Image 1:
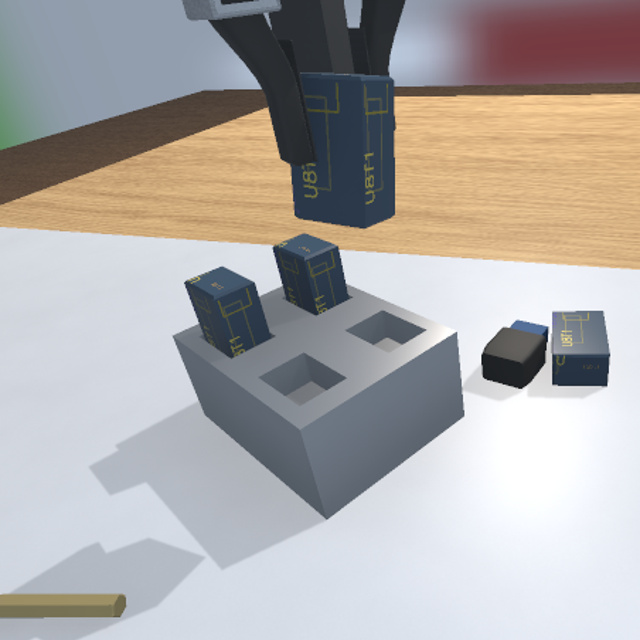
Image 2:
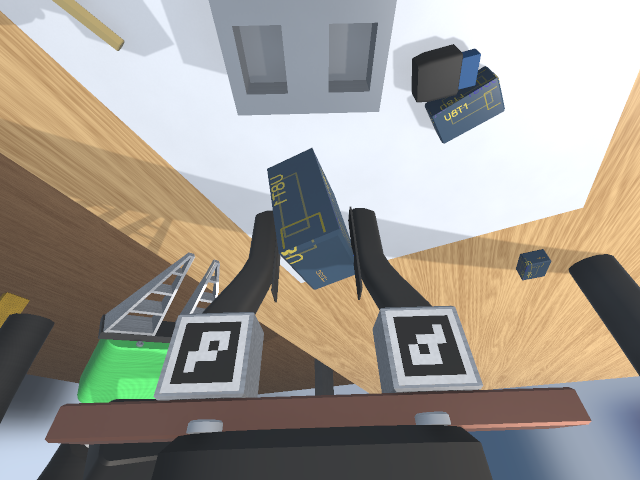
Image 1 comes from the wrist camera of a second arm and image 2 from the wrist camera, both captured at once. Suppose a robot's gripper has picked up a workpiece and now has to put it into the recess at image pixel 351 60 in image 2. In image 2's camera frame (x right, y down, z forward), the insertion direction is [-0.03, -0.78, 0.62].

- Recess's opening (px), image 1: (385, 330)
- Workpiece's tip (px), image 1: (345, 218)
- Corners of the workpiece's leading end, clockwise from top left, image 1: (299, 219), (329, 209), (390, 218), (364, 228)
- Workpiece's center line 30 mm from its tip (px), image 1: (341, 108)
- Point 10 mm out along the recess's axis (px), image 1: (381, 308)
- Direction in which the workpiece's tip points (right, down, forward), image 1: [-0.03, 0.89, 0.45]
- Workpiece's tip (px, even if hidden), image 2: (302, 181)
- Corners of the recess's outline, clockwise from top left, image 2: (329, 23), (378, 22), (369, 91), (328, 92)
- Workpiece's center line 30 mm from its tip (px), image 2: (319, 243)
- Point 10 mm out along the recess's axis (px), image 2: (353, 69)
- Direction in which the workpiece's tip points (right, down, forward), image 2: [-0.20, -0.76, 0.61]
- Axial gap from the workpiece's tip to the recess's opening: 57 mm
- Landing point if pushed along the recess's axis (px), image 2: (304, 107)
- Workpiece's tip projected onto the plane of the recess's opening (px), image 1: (375, 374)
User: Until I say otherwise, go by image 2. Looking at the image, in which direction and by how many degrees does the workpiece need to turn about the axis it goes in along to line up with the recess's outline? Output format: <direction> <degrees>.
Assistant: clockwise 20
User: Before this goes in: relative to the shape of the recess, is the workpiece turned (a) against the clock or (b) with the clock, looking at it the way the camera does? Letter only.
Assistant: a
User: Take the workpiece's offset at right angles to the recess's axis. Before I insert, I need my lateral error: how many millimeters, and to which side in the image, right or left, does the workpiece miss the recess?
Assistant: 24 mm, left
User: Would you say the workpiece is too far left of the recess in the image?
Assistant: Yes
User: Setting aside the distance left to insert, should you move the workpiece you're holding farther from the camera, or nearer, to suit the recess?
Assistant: Nearer
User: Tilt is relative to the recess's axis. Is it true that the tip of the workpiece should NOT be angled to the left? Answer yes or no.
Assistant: yes
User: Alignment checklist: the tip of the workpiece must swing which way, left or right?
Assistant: right
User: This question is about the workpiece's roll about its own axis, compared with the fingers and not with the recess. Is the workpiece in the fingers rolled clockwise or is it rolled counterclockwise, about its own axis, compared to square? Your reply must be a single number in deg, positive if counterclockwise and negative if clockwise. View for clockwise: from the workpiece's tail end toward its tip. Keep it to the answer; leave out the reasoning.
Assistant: 20
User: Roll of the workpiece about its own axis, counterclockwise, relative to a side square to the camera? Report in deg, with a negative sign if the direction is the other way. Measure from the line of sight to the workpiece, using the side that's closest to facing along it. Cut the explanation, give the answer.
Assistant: 12
